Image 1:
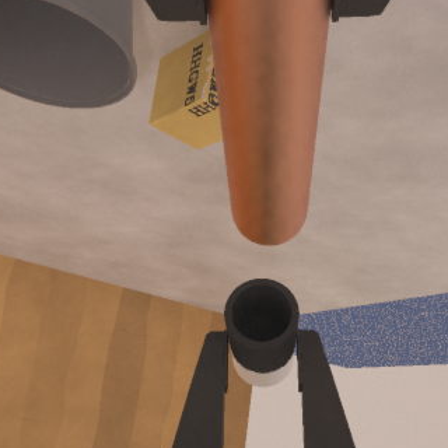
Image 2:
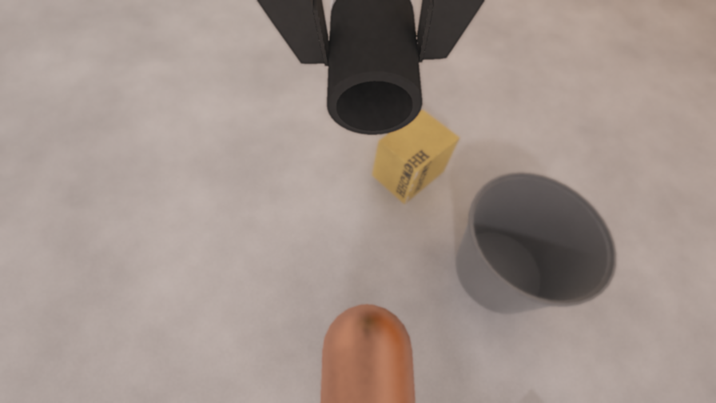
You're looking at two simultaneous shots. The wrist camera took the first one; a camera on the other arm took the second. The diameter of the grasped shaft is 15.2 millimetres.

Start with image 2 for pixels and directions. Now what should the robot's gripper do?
Move the grasped shaft 2 mm right and 6 mm to the near side. Then push it straight in.
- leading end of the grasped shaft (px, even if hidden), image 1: (269, 225)
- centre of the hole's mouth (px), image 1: (261, 312)
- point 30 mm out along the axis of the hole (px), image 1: (259, 267)
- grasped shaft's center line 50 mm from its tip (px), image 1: (268, 57)
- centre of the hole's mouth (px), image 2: (374, 108)
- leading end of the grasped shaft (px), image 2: (366, 305)
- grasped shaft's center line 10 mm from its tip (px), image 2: (367, 367)
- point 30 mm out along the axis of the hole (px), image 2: (378, 248)
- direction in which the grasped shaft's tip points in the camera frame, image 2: [0.00, -0.91, 0.42]
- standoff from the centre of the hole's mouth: 39 mm
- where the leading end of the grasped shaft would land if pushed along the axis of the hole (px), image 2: (364, 126)
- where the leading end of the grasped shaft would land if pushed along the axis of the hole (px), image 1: (269, 291)
